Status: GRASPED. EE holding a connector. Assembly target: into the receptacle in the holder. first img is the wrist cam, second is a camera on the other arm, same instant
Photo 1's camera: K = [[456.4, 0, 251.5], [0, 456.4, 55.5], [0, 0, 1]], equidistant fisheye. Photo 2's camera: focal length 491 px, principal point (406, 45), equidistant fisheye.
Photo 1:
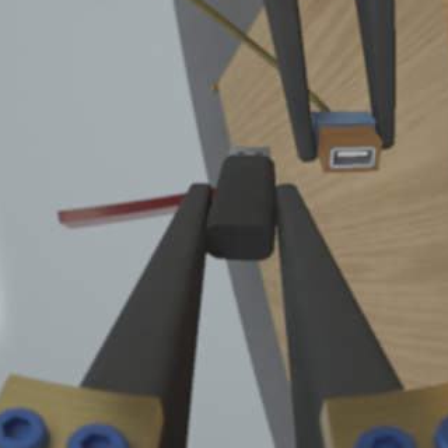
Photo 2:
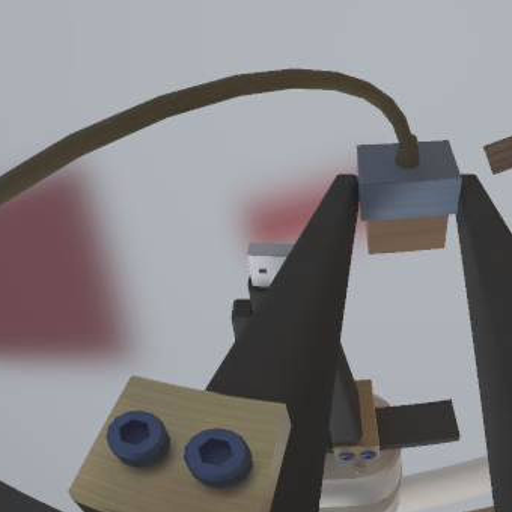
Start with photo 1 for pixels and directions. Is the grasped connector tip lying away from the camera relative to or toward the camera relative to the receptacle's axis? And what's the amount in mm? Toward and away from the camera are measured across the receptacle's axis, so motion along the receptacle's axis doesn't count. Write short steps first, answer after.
Photo 1: leading end at (250, 153), receptacle at (352, 157)
Photo 2: leading end at (272, 249), receptacle at (403, 235)
Let g be the gap along the axis, d the offset away from photo 1's camera, and s the offset to the right in photo 1
s ≈ -30.3 mm
In photo 1 it looks -14.6 mm out along the axis: 0.49 g + 0.85 d + 0.18 s = -14.6
In photo 2 it looks 5.8 mm out along the axis: 0.67 g - 0.73 d + 0.09 s = 5.8
Solving: g = 0.6 mm, d = -11.1 mm
Answer: toward, 11.1 mm
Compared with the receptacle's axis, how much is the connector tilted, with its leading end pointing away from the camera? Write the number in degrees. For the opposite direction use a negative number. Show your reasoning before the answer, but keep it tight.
If it were straight, the connector would be seen about 26° from end-on
It's seen about 22° from end-on
Its back end leans 26 - 22 = 4° toward the camera, so its leading end points away from the camera
Answer: +4
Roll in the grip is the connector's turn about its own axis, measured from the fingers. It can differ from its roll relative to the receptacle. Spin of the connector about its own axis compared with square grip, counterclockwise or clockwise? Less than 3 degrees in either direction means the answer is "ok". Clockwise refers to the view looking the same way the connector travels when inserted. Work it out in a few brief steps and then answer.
Across its leading end, its midline runs from (231, 152) to (270, 153)
Square in the fingers, that would run from (231, 152) to (270, 153)
So it's rolled about 0°
Answer: ok
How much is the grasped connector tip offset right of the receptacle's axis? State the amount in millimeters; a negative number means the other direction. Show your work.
Leading end at (250, 153), receptacle at (352, 157)
Gap along the axis ≈ 0.6 mm
Pushed straight in, it lands at (250, 152)
Its miss has a component of 98.0 px left
Scale that way ≈ 3.23 px/mm
Offset = 98.0 / 3.23 = 30.3 mm
Answer: -30.3
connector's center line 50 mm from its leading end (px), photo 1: (239, 242)
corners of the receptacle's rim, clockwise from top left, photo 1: (333, 150), (372, 149), (371, 164), (332, 165)
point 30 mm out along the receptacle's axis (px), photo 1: (377, 208)
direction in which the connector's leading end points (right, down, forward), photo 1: [0.04, -0.17, 0.98]
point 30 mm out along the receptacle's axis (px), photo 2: (400, 303)
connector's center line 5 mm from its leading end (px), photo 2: (273, 263)
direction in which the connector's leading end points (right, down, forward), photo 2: [0.08, -0.93, -0.36]
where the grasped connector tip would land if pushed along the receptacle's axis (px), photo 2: (271, 247)
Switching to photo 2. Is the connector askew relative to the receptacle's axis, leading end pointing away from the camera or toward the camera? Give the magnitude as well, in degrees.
away, 4 degrees
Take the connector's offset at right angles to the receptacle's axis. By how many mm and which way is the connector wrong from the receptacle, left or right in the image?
32.2 mm left
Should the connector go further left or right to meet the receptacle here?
right
